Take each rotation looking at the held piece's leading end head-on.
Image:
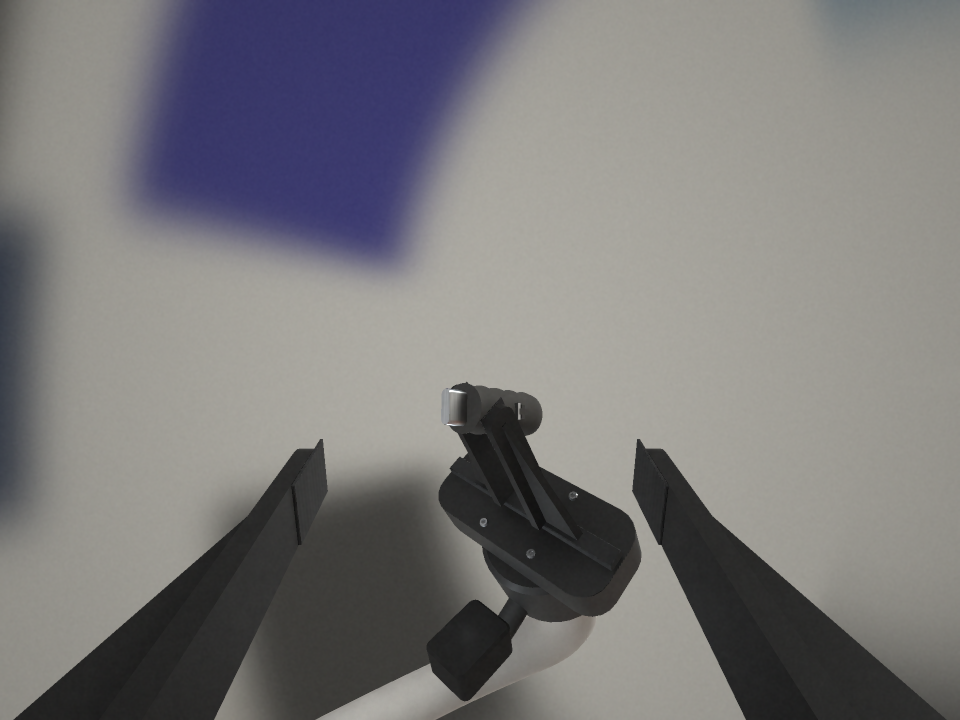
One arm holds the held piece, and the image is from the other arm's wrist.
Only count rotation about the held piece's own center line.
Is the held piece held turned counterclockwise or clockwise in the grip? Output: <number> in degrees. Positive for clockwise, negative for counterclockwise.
-23
